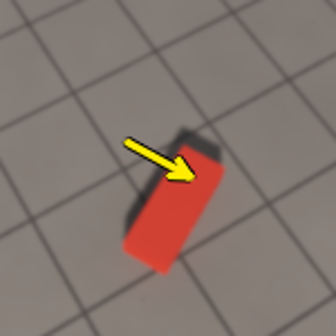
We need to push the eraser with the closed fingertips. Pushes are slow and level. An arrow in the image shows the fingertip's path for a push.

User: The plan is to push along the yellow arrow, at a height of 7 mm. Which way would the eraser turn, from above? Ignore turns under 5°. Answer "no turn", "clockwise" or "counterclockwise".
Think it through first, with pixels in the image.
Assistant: The push goes from (127, 142) to (189, 176).
In the image, it goes mostly right.
The center of mass is at (175, 208).
The push's line passes above the center of mass.
Pushing right, above the center of mass, turns it clockwise.
Answer: clockwise
